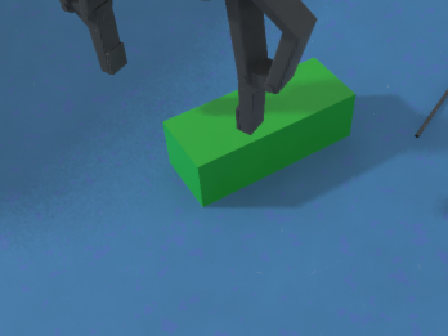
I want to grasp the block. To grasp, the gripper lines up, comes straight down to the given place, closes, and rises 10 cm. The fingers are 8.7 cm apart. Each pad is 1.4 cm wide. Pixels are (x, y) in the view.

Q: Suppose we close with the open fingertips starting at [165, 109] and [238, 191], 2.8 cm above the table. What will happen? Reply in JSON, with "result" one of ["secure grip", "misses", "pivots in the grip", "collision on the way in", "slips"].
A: {"result": "secure grip"}
